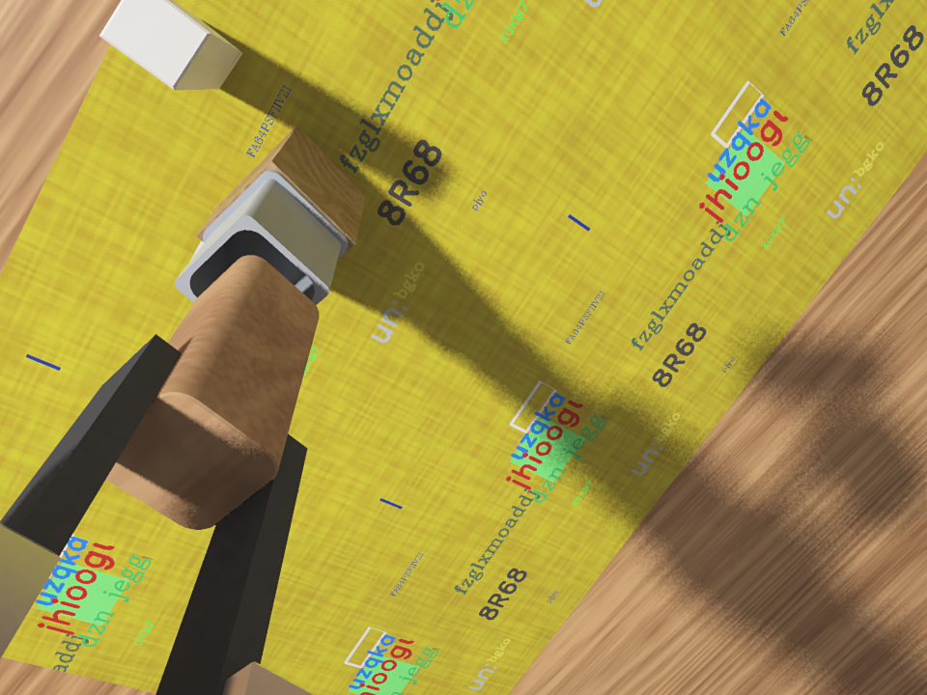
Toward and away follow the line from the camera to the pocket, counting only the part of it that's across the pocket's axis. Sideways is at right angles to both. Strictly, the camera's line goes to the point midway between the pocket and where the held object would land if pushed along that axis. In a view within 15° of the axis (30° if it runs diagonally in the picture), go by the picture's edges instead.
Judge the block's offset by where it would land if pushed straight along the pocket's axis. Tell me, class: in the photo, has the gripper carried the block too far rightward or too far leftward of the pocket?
It has carried it too far rightward.

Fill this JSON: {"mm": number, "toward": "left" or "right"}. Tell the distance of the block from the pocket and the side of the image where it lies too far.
{"mm": 3.6, "toward": "right"}

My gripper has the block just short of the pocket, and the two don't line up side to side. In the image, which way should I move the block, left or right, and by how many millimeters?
Left, 3.6 mm

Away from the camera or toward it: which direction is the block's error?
Away from the camera.

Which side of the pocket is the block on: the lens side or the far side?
the far side

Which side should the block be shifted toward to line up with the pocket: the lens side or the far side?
the lens side
